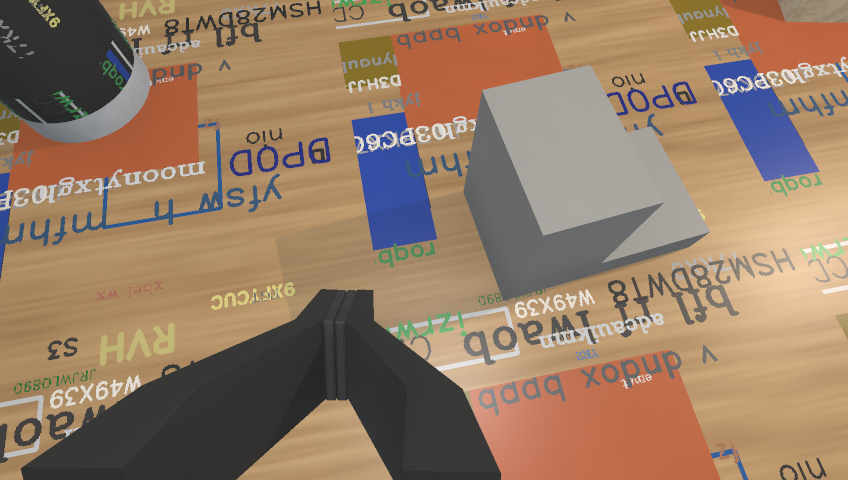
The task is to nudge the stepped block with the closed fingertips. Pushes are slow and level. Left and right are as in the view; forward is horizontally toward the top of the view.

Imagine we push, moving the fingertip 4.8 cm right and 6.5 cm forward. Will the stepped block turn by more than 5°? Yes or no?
Yes

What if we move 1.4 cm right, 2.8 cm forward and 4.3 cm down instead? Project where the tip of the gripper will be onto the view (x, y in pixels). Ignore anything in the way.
(406, 275)

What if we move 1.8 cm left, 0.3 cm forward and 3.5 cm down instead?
(308, 339)

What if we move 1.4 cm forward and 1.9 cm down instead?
(358, 294)

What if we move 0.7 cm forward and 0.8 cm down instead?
(353, 306)

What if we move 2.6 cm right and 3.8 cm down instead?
(439, 349)

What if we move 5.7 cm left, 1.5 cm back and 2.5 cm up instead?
(53, 369)

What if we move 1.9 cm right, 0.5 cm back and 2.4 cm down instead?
(417, 357)
